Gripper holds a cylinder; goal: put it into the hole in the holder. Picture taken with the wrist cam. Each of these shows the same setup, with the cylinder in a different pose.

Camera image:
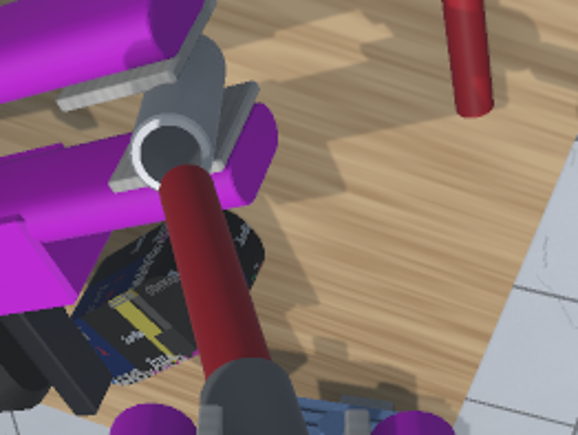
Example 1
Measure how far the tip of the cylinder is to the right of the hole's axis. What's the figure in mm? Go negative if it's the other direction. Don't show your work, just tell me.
+3
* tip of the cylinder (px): (186, 190)

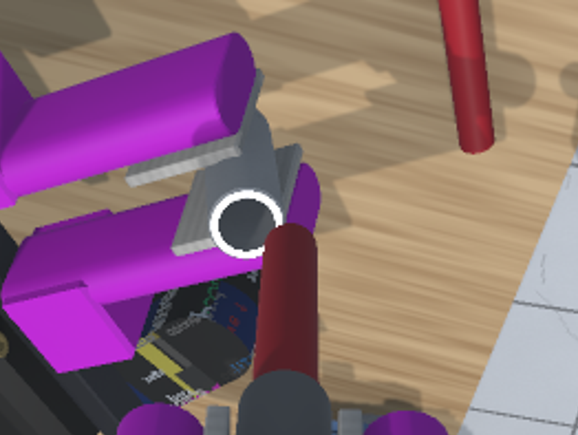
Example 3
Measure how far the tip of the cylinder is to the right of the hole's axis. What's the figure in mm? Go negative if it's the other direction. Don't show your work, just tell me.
+6
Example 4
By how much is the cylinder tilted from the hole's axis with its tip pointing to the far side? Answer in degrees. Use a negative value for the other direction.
+7
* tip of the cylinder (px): (290, 249)

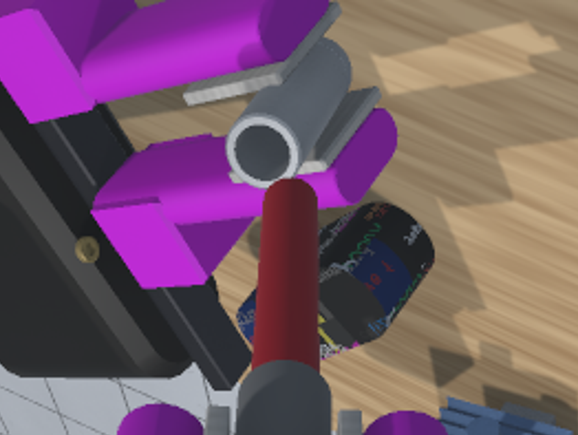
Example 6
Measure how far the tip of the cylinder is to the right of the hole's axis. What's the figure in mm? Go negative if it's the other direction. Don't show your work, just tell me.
+8
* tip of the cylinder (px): (290, 203)

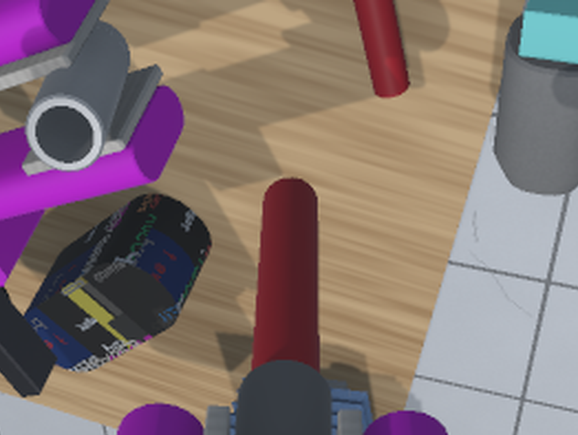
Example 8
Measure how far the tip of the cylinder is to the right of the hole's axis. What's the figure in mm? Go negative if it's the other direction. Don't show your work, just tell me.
+32
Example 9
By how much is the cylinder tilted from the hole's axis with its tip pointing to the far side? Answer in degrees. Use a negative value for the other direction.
0
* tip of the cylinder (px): (290, 203)

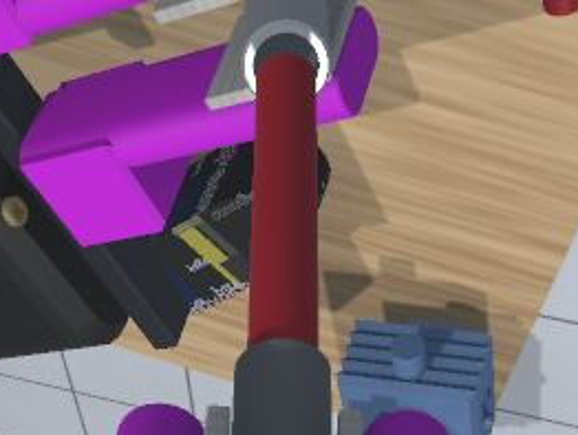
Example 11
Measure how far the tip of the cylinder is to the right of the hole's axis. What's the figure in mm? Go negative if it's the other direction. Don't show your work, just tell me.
0
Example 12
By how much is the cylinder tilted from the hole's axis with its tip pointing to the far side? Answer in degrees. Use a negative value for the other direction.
-13
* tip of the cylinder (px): (286, 79)

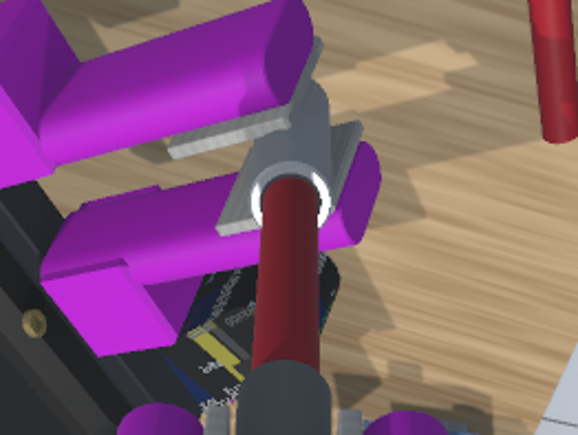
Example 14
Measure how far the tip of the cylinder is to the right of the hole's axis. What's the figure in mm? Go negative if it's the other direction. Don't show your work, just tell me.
0
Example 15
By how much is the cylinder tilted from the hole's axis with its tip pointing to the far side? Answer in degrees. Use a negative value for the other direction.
0
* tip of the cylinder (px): (290, 203)

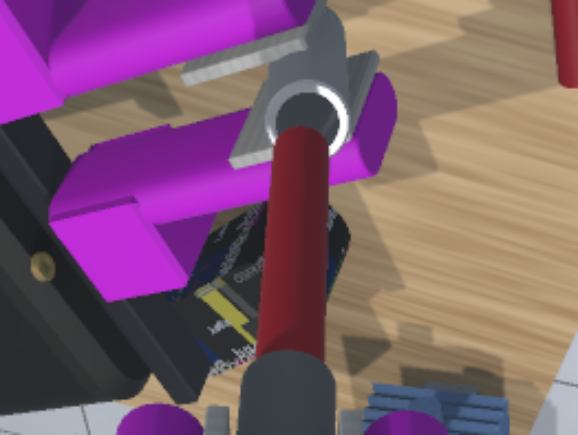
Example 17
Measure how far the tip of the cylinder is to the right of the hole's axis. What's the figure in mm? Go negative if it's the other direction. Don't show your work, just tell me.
-1
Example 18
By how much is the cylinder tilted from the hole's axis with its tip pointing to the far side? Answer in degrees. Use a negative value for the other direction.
-7
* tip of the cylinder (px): (301, 152)

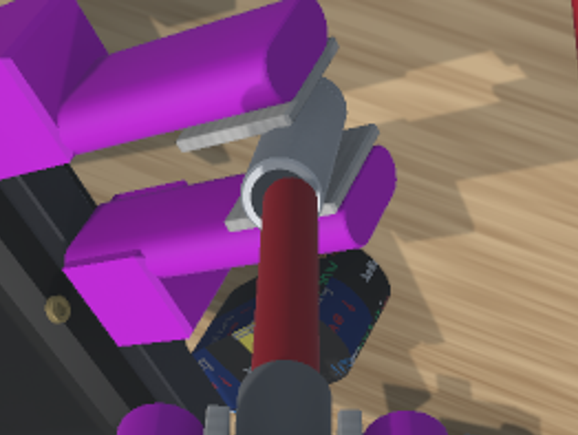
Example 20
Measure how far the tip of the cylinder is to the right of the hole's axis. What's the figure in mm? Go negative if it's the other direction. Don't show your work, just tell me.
+1
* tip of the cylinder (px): (290, 203)
